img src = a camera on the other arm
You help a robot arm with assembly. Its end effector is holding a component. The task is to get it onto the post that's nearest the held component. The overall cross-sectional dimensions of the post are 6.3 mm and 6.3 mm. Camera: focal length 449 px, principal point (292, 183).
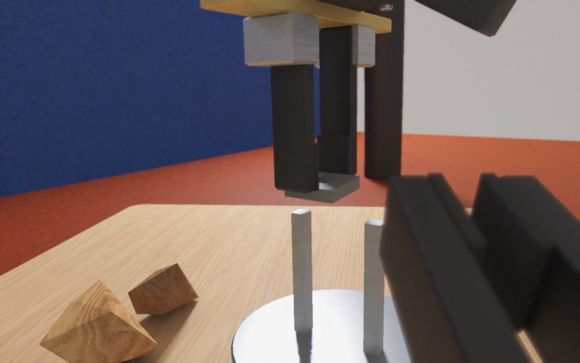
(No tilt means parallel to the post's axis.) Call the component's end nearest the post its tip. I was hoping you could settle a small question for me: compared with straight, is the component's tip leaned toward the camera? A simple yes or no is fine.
No
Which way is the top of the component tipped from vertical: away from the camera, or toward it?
toward
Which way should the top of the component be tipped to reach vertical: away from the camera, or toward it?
away
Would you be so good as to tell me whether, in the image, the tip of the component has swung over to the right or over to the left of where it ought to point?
It has swung 1.6° over to the right.
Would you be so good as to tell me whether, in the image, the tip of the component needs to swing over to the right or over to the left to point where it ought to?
It needs to swing 1.6° over to the left.
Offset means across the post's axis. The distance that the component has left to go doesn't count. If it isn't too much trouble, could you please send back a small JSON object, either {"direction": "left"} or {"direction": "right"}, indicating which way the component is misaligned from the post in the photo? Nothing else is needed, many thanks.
{"direction": "right"}
